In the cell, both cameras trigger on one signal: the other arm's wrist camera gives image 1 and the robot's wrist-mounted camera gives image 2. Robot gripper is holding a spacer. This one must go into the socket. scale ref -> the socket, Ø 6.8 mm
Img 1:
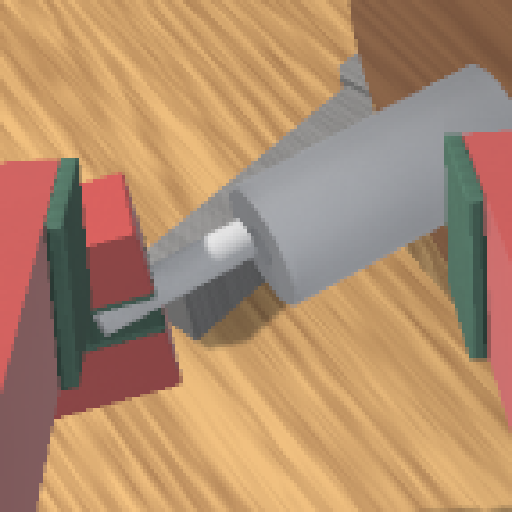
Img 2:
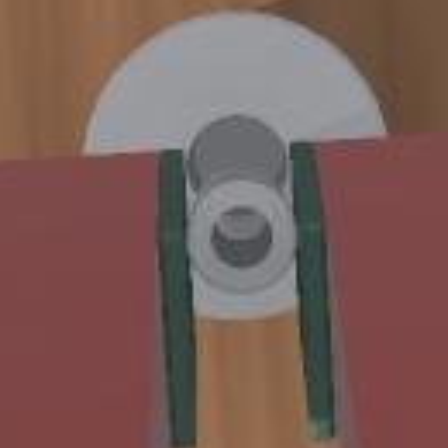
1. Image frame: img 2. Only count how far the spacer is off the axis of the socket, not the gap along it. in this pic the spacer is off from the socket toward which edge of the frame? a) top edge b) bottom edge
b

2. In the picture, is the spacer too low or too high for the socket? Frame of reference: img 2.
It's too low in the picture.

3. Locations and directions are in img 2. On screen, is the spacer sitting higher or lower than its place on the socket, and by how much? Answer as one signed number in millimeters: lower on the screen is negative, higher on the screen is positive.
-3.2 mm
